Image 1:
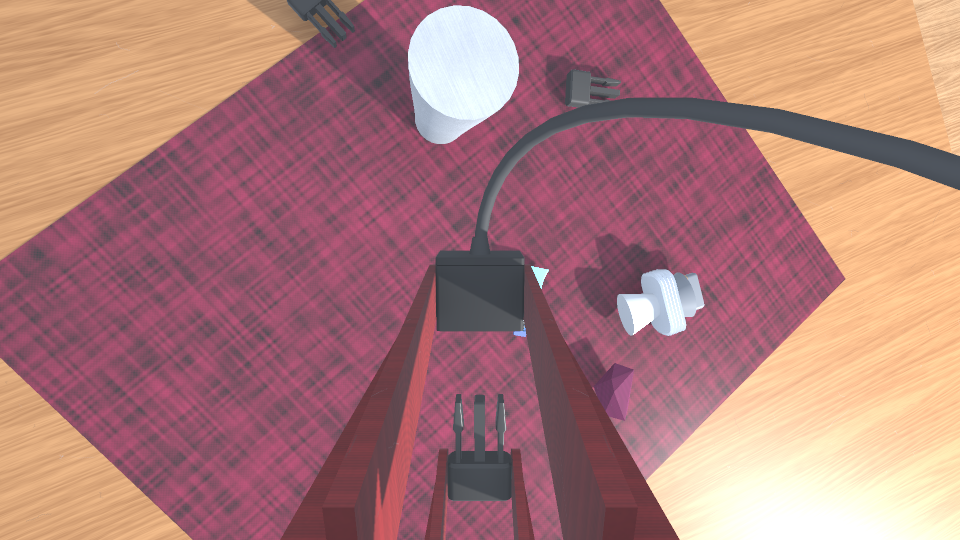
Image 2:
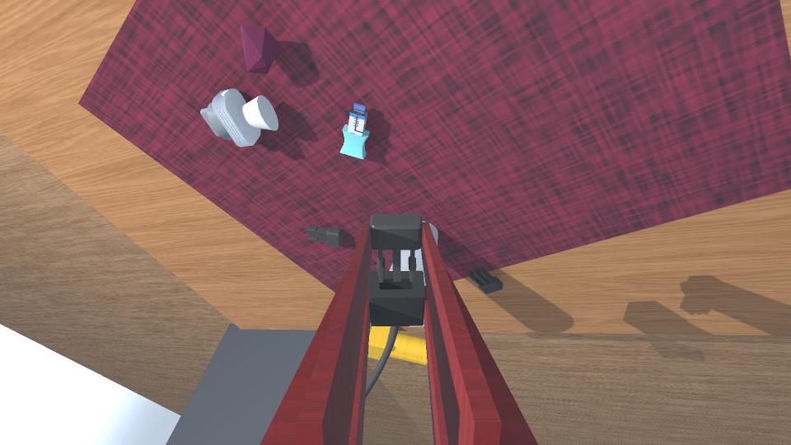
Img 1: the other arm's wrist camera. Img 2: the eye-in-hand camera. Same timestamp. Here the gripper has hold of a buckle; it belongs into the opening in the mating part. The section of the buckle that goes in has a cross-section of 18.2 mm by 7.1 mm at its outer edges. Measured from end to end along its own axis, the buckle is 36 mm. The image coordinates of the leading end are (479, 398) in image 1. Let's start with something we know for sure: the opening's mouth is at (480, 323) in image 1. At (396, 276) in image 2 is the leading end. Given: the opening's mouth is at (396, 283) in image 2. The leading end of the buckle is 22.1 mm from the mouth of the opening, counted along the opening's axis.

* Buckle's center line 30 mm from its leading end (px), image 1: (479, 478)
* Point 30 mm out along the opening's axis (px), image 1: (480, 400)
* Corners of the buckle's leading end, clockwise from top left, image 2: (380, 271), (413, 271), (414, 282), (379, 282)
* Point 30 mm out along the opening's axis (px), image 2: (396, 243)
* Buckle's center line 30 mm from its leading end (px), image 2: (396, 230)
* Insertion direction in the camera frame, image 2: [0.01, 0.77, 0.64]
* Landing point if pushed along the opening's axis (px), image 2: (397, 305)
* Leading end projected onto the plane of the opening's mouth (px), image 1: (479, 336)

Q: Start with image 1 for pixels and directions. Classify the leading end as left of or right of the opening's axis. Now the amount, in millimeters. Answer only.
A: Left, 0.1 mm

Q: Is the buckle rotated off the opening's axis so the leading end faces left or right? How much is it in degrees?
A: 0°

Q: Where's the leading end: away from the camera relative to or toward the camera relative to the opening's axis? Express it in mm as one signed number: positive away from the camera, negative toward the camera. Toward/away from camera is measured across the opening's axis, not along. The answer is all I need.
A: -15.0

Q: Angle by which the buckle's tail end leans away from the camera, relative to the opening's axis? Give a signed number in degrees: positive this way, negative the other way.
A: 0

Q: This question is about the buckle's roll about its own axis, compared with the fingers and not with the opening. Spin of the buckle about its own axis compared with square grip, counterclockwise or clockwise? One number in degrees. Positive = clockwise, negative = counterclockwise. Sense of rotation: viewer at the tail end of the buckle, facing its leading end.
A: 0
